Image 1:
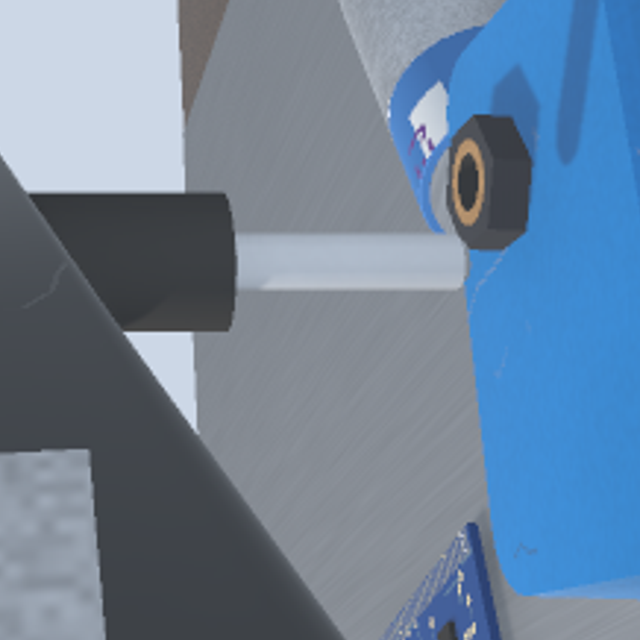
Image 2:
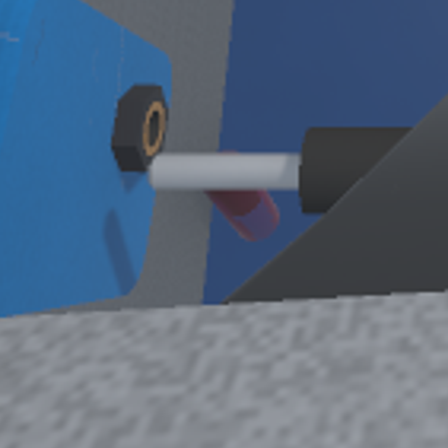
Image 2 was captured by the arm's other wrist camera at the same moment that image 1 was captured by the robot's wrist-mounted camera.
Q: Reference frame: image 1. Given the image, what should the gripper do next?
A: Swing the held item's rear end 3 degrees up in the image and 2 degrees towards the camera, pivoting on its tip. Move the held item 6.1 mm up in the image and 8.2 mm away from the camera. Then slide it straight in.
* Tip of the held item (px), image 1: [464, 260]
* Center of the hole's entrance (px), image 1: [468, 181]
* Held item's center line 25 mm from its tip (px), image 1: [130, 261]
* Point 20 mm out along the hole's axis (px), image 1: [225, 168]
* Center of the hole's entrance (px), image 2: [153, 128]
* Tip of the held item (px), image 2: [151, 172]
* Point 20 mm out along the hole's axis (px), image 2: [313, 136]
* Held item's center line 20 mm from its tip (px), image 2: [325, 170]
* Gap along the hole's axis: 3.4 mm
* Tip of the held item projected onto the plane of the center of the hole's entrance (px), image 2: [121, 170]
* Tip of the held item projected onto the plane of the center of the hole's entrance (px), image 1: [508, 263]
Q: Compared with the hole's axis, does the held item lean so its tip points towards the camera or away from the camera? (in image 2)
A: Away
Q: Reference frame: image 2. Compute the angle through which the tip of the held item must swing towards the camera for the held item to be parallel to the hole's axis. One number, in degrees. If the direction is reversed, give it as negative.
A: 2
